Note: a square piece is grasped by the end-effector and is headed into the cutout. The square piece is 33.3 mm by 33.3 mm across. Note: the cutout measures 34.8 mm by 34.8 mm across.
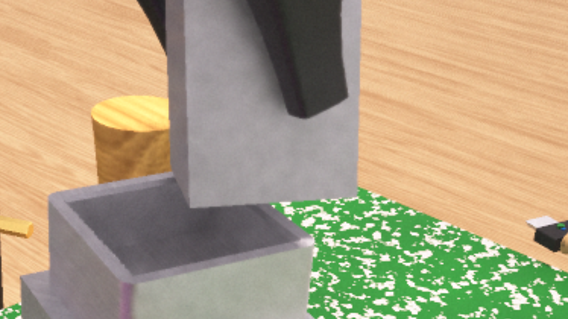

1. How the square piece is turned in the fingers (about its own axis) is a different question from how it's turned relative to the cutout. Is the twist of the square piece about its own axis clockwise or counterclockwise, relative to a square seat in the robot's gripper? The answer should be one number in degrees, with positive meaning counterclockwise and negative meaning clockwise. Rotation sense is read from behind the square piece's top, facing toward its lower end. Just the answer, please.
-20
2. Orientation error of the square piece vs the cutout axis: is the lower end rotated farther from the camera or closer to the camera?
closer
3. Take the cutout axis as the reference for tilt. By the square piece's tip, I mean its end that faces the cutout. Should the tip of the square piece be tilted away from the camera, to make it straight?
Yes
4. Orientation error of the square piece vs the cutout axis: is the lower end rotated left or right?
right
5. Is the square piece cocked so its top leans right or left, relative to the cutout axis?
left
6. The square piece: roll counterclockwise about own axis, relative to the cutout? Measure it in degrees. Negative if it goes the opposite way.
-20
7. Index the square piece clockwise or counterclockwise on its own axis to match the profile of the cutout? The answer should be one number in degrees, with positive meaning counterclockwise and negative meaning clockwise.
+20
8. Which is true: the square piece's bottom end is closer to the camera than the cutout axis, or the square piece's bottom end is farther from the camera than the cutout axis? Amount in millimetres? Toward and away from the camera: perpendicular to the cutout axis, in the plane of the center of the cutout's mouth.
farther, 10 mm
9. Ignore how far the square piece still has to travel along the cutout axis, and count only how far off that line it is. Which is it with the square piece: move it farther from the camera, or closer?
Move it closer to the camera, 10 mm.
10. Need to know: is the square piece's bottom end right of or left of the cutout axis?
right
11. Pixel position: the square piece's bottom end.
(257, 181)
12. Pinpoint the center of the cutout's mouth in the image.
(176, 217)
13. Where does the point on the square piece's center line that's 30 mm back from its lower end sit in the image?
(256, 38)
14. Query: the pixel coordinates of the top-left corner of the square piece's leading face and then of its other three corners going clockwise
(170, 168), (315, 159), (357, 197), (189, 208)
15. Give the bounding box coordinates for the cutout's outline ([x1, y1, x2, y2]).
[66, 172, 293, 272]
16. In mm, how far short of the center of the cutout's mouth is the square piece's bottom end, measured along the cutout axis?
5 mm
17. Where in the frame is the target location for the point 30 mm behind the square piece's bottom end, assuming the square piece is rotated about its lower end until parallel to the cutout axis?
(268, 44)
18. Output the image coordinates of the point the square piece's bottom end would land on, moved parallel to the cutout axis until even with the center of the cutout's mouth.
(255, 201)
